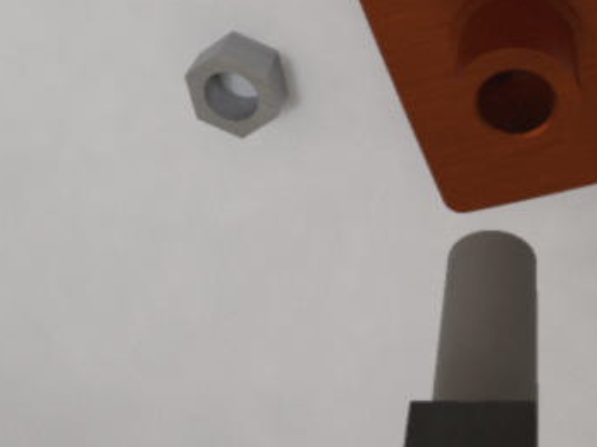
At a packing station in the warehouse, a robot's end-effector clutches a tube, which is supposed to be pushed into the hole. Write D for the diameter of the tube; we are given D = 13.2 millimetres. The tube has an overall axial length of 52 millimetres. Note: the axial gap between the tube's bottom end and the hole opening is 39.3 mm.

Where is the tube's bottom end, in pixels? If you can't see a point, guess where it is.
(492, 262)

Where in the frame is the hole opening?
(515, 105)

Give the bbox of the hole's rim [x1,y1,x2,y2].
[477, 72, 553, 136]

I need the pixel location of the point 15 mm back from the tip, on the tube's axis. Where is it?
(488, 335)

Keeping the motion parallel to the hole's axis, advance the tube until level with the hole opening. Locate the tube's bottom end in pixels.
(499, 118)

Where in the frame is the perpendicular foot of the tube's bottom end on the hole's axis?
(513, 247)
